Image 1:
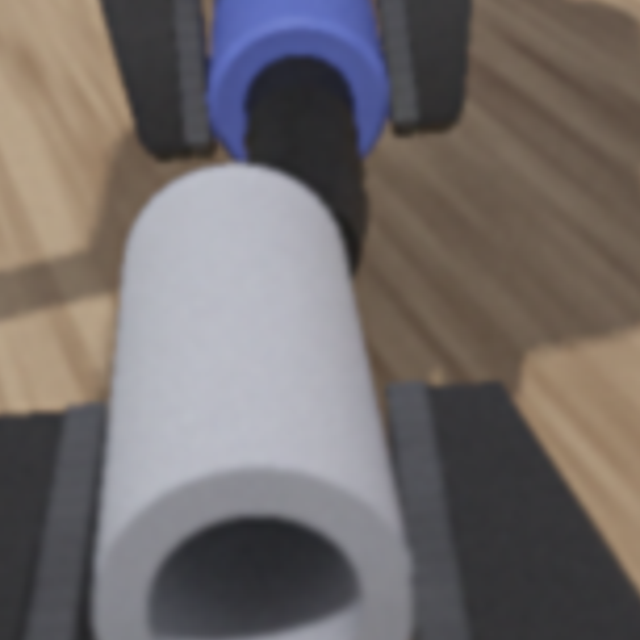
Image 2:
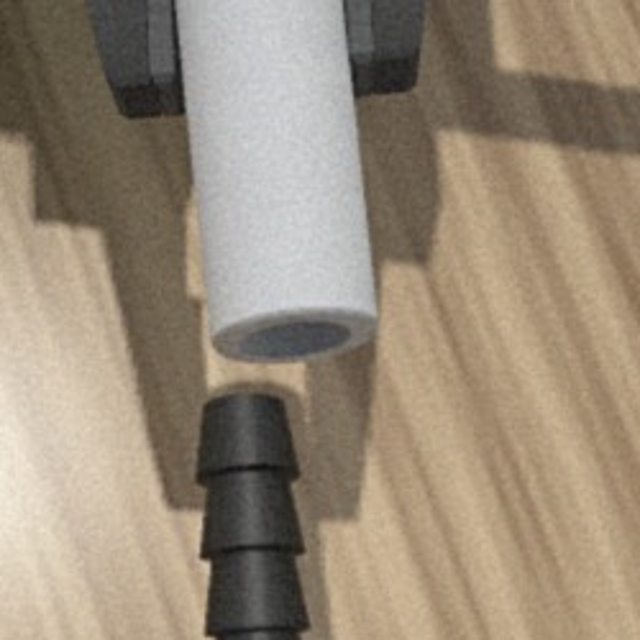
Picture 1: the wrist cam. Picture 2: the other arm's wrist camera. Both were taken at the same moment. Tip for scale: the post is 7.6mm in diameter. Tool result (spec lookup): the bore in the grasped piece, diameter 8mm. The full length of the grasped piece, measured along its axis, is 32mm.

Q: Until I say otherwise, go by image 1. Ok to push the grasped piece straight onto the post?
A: No. Tilt the grasped piece's back end 5° away from the viewer, pivoting on its leading end. Move the grasped piece 4.1 mm to the right and 1.4 mm away from the viewer. Then push it straight on.
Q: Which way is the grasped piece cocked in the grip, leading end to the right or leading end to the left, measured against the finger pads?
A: left
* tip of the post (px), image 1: (309, 254)
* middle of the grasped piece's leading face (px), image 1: (234, 267)
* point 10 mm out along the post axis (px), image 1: (315, 342)
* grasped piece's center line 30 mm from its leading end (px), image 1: (253, 573)
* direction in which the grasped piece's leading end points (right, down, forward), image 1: [-0.07, -0.38, 0.92]
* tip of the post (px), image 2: (243, 406)
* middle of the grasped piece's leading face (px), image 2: (295, 340)
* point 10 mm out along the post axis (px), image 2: (235, 273)
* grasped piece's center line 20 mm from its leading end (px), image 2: (265, 64)
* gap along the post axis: 4.0 mm
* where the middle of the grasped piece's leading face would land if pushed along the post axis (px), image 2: (298, 395)
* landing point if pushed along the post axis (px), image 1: (235, 234)
